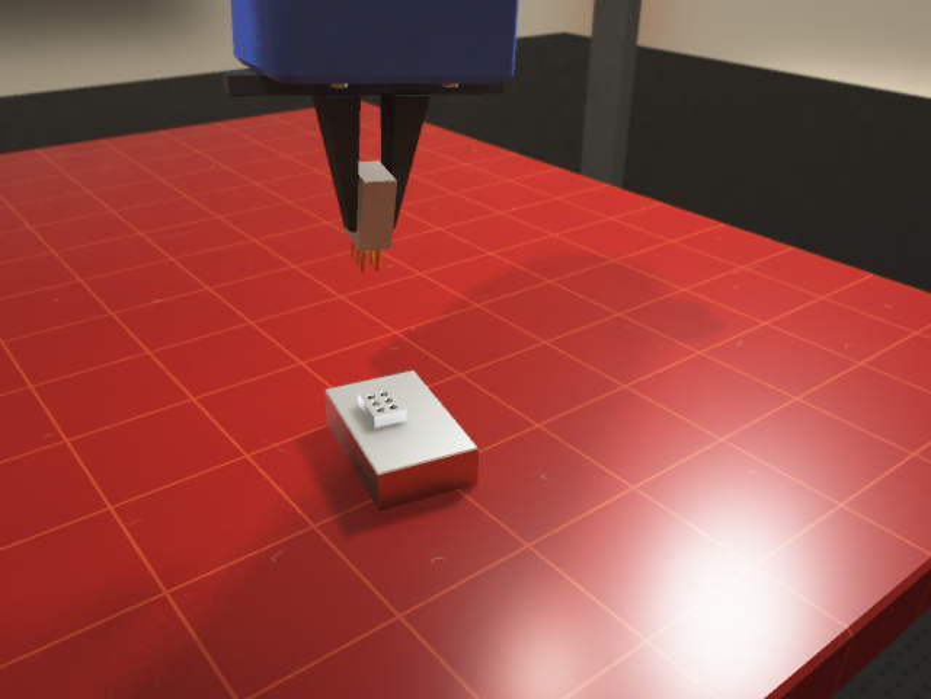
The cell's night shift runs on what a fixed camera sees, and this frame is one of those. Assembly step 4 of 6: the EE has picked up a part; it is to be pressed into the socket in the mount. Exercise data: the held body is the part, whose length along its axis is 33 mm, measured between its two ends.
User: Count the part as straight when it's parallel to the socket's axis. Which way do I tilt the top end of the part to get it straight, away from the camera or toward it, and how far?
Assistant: Away from the camera, 5.0 degrees
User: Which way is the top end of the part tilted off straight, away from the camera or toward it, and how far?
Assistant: Toward the camera, 5.0 degrees
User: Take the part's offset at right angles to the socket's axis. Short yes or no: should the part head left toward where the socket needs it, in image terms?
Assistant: No
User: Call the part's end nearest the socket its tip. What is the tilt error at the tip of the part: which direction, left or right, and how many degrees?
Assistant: Left, 6.1°
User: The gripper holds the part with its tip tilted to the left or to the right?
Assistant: The tip is tilted to the left.
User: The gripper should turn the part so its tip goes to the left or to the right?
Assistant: So the tip goes to the right.
